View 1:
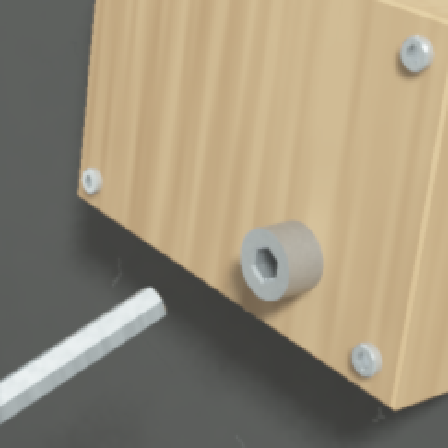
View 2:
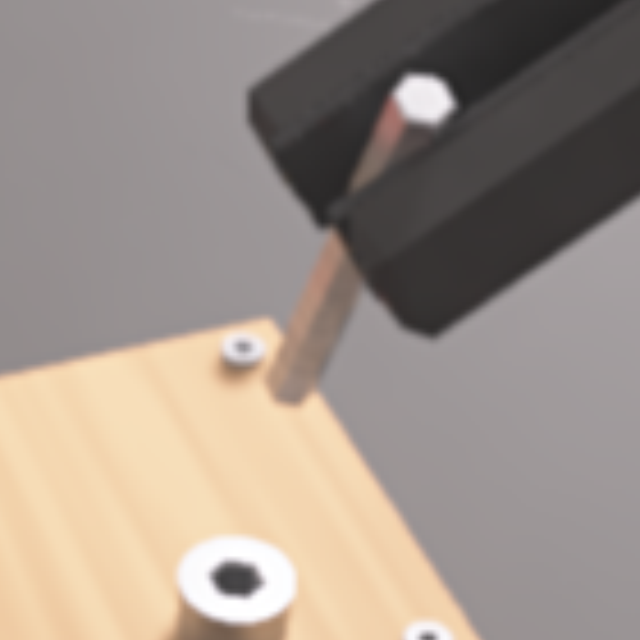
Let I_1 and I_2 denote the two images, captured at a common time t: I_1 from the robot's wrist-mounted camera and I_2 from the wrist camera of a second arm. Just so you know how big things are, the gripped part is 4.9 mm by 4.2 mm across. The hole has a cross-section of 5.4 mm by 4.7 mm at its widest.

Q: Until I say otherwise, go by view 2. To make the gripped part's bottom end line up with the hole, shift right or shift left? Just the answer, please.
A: left

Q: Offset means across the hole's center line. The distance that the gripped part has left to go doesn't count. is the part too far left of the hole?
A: no

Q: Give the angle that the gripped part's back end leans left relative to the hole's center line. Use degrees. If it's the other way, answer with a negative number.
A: -9.9

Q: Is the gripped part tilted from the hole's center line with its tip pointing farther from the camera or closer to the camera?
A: farther

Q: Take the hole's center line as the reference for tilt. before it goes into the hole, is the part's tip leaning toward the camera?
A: no

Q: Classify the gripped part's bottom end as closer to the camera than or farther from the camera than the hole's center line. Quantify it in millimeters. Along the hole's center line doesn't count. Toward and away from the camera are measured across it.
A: farther, 2.4 mm

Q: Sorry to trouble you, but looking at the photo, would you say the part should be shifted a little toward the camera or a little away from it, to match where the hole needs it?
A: toward
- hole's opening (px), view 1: (264, 264)
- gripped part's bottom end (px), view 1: (156, 300)
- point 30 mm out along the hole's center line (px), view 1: (97, 305)
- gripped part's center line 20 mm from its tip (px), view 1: (36, 378)
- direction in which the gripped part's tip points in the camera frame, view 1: [0.79, -0.42, 0.44]
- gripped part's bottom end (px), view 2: (288, 387)
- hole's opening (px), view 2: (236, 578)
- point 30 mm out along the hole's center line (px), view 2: (261, 341)
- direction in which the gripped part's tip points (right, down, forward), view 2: [-0.10, 0.45, 0.88]
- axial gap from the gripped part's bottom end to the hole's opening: 22.8 mm
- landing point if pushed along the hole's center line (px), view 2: (267, 564)
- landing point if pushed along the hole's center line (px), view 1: (280, 269)
